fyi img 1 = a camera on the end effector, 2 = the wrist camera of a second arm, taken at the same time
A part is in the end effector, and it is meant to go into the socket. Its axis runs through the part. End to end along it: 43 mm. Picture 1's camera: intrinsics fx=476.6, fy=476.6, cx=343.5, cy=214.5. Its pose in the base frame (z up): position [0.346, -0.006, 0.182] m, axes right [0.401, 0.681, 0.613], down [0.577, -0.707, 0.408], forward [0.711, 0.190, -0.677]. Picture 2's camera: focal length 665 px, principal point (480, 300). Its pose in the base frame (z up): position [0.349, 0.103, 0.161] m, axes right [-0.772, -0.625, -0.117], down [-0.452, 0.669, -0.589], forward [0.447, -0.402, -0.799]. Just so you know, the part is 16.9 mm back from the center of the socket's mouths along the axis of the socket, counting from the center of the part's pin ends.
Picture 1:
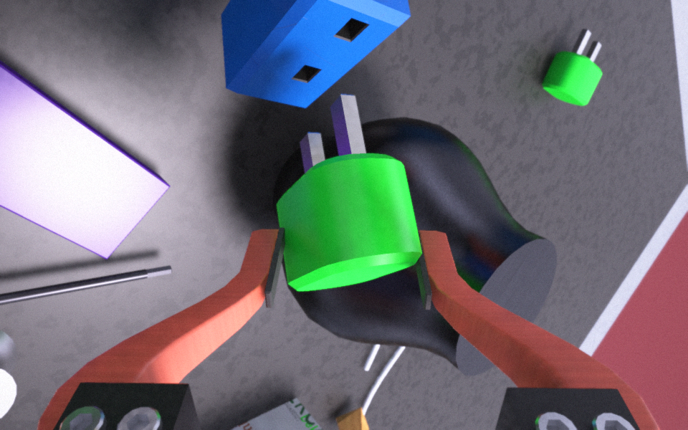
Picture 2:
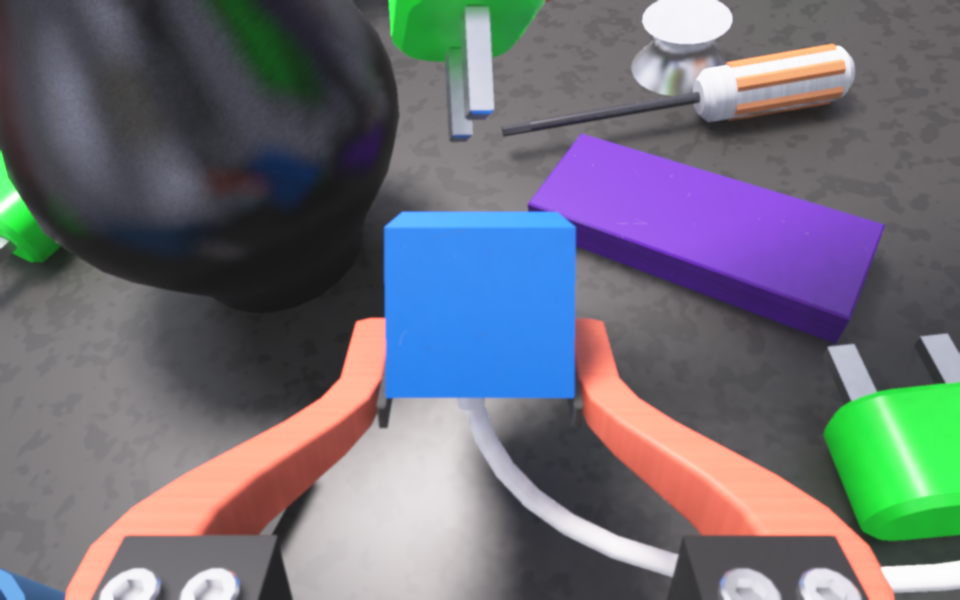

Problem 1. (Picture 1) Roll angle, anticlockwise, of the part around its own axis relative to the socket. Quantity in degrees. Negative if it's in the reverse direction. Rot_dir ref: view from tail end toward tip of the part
10

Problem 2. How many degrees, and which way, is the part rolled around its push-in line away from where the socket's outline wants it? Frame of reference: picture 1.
10° counterclockwise.

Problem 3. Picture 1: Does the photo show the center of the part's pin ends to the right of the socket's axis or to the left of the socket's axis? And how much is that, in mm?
left, 2.9 mm

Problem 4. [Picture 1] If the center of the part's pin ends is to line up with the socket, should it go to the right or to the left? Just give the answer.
right

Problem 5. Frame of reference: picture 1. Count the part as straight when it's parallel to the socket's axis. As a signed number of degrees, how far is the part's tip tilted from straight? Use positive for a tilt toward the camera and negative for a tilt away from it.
+2°

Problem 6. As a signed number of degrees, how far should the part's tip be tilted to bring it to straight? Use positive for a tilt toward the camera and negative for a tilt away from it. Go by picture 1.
-2°

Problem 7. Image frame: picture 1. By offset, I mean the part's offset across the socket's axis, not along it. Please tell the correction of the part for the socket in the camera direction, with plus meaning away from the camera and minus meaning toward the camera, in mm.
-4.5 mm

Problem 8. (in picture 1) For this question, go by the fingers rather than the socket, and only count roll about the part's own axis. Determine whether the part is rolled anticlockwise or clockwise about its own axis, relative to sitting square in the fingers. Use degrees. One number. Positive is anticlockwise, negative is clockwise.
-26

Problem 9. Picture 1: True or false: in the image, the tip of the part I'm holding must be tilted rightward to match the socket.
True
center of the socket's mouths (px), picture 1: (327, 53)
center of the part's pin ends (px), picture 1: (324, 119)
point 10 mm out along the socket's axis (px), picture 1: (331, 86)
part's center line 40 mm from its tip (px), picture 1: (350, 264)
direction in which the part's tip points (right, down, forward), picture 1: [-0.17, -0.96, 0.23]
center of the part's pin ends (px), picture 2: (469, 129)
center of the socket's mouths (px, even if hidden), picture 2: (470, 218)
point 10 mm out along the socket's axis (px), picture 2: (470, 162)
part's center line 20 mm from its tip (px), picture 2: (463, 19)
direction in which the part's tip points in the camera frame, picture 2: [0.05, 1.00, 0.07]
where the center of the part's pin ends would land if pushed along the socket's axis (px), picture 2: (469, 220)
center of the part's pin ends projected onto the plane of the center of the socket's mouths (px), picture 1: (317, 64)
